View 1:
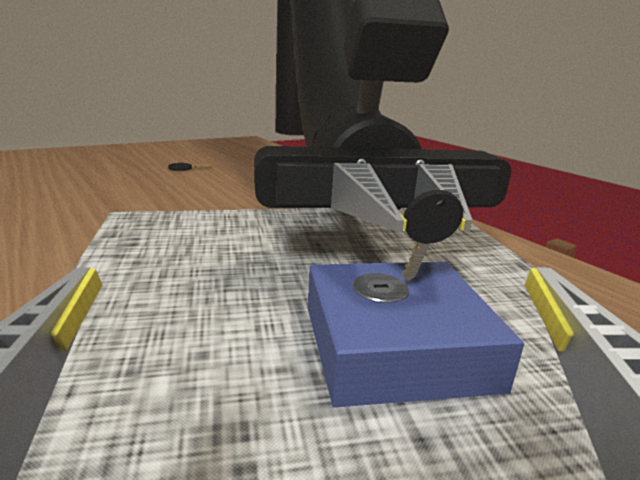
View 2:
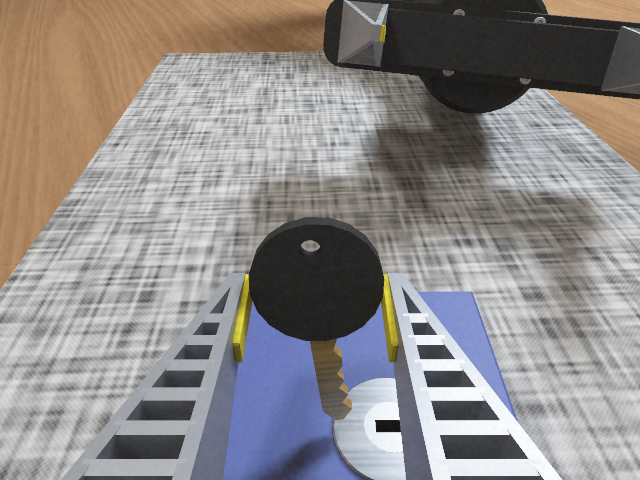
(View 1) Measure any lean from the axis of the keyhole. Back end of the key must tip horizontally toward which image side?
Left

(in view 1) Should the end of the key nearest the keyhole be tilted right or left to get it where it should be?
right

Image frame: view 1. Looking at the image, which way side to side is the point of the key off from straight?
Left

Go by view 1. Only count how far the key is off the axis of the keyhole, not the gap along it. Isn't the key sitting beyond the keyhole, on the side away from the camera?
Yes

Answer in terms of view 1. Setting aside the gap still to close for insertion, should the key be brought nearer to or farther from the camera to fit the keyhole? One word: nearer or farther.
nearer

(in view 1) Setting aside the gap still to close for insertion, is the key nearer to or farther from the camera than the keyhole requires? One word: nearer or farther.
farther

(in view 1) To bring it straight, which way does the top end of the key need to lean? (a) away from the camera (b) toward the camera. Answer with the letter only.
a

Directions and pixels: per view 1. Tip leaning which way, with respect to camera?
Away from the camera.

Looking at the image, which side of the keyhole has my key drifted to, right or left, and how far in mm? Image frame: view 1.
Right, 11.4 mm

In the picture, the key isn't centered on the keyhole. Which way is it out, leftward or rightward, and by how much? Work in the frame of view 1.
Rightward, 11.4 mm
